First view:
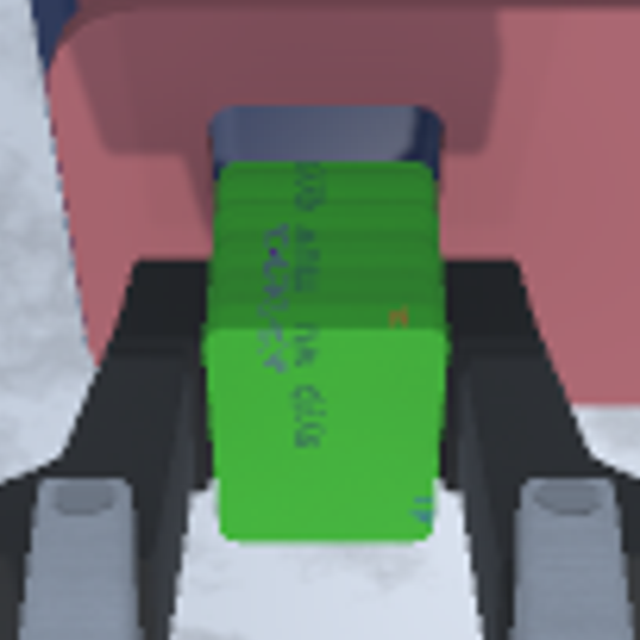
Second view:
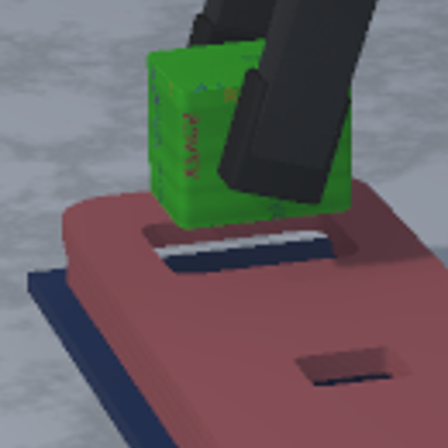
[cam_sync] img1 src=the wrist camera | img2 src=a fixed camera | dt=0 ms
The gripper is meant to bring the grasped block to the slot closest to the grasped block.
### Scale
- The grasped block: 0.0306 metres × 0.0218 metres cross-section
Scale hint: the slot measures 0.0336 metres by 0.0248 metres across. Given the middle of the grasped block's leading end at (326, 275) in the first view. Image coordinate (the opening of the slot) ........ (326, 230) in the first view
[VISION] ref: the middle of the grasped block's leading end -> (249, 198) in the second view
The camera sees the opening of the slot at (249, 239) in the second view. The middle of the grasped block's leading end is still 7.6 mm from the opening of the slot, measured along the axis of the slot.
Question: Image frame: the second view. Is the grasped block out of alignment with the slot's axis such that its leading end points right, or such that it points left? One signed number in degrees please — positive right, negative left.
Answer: 0
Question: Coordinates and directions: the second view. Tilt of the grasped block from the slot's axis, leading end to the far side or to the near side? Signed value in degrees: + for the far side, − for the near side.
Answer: 0
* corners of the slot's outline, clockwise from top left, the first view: (205, 104), (447, 104), (430, 339), (221, 339)
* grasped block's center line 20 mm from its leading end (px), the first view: (326, 409)
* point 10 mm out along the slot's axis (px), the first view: (326, 290)
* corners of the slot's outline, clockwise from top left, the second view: (136, 225), (321, 204), (365, 254), (174, 276)
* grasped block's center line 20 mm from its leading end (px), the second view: (248, 88)
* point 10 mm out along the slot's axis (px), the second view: (249, 185)
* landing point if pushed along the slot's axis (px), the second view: (249, 239)
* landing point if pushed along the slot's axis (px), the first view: (326, 230)
